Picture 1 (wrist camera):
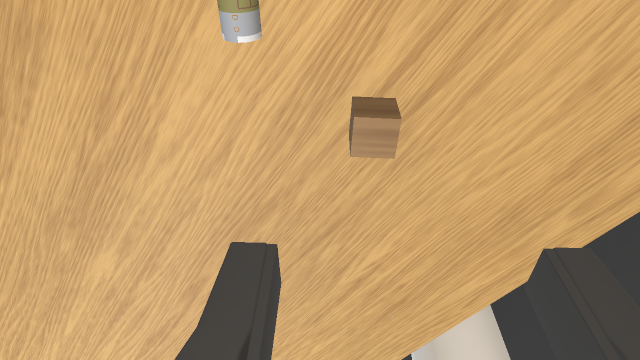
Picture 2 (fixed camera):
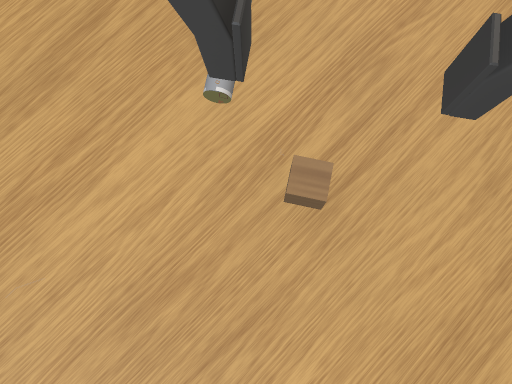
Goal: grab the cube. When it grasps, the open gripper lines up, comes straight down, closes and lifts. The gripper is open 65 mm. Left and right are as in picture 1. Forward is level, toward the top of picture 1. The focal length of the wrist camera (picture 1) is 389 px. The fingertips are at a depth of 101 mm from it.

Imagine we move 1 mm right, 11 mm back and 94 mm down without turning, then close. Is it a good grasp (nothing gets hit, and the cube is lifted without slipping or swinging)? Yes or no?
Yes

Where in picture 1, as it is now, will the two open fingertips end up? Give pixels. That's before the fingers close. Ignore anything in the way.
(304, 124) and (444, 125)

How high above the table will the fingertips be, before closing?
10 mm

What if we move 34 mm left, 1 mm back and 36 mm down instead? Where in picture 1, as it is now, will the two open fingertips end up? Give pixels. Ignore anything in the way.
(192, 180) and (386, 182)

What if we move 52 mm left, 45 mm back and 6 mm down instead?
(141, 334) and (328, 338)

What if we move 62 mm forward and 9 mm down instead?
(264, 1) and (626, 1)

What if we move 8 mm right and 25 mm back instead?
(311, 319) and (531, 324)
